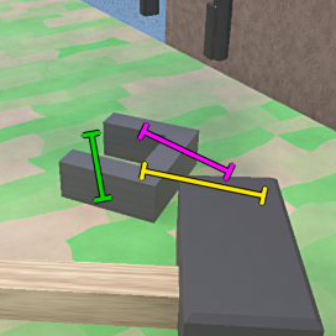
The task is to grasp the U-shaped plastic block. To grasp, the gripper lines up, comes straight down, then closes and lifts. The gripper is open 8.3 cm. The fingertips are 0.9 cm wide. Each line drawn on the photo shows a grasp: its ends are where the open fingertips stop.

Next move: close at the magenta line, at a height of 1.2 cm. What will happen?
It slips out as the fingers close.
